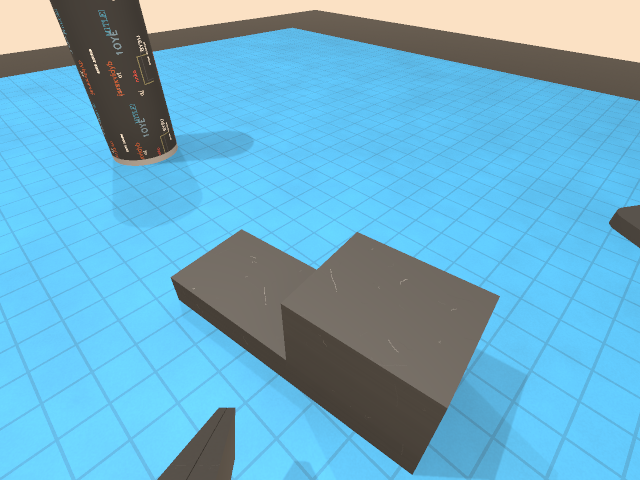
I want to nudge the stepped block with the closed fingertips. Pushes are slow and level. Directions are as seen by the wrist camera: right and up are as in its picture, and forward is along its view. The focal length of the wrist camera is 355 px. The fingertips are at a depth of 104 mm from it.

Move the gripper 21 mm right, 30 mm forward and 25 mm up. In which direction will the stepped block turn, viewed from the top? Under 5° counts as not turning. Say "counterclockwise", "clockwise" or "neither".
clockwise

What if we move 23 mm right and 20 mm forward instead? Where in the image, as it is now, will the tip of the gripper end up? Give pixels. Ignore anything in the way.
[310, 400]

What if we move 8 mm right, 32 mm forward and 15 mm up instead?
[271, 346]

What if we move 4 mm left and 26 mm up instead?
[213, 340]

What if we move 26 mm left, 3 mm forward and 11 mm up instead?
[144, 387]

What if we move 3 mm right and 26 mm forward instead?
[254, 392]

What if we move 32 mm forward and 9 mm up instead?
[250, 361]

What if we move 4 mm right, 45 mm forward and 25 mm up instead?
[265, 313]
